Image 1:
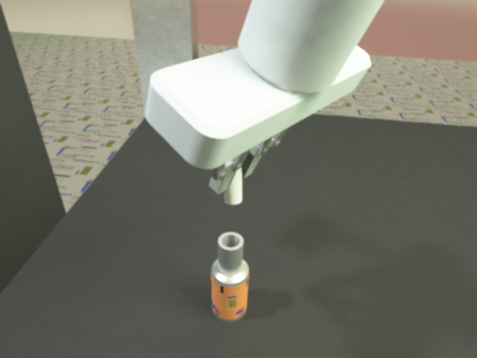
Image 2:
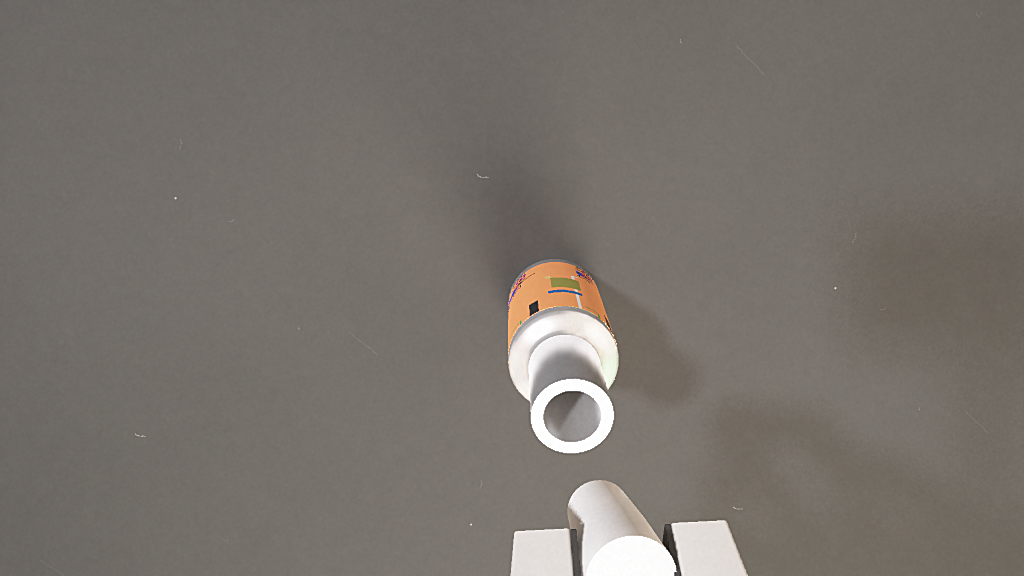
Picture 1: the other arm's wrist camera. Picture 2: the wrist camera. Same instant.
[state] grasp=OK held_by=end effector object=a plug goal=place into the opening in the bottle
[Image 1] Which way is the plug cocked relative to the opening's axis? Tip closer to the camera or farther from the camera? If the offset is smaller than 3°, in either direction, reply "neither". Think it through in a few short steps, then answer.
If it were straight, the plug would be seen about 52° from end-on
It's seen about 64° from end-on
Its back end leans 64 - 52 = 12° farther from the camera, so its tip points closer to the camera
Answer: Closer
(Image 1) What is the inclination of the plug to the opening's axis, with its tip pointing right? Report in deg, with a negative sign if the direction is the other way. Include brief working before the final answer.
Tip at (233, 200)
10 mm back along its center line: (232, 188)
If it were straight, that would be at (233, 189)
The difference has a component of 1.2 px left
At about 1.37 px/mm, that's 1.2 / 1.37 = 0.9 mm
Its back end leans asin(0.9 / 10) = 5° that way, so its tip points right
Answer: 5
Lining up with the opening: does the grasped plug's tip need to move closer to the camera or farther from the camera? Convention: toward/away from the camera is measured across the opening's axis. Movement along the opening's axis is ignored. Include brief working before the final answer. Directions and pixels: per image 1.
Image 1: tip at (233, 200), opening at (230, 240)
Image 2: tip at (598, 510), opening at (572, 416)
Let g be the gap along the axis, d the offset away from image 1's camera, and s the offset to the right in image 1
s ≈ 1.3 mm
In image 1 it looks 29.5 mm out along the axis: 0.72 g + 0.7 d = 29.5
In image 2 it looks 18.8 mm out along the axis: 0.47 g - 0.51 d + 0.72 s = 18.8
Solving: g = 39.6 mm, d = 1.4 mm
Answer: Closer
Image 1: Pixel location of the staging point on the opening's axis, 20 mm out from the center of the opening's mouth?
(231, 222)
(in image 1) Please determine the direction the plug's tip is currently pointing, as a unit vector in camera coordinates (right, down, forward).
[0.06, 0.92, 0.39]
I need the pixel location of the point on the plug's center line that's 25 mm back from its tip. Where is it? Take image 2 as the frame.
(627, 571)
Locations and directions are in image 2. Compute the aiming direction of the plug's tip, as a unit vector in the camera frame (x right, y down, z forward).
[-0.08, -0.12, 0.99]
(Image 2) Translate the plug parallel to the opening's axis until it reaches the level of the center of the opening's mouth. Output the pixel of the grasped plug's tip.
(580, 415)
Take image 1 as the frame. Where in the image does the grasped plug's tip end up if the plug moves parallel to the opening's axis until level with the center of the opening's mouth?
(232, 239)
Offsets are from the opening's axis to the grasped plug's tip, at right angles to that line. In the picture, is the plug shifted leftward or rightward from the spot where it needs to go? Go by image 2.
It's shifted rightward.
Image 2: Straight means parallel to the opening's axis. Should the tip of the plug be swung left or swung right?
It should be swung right.
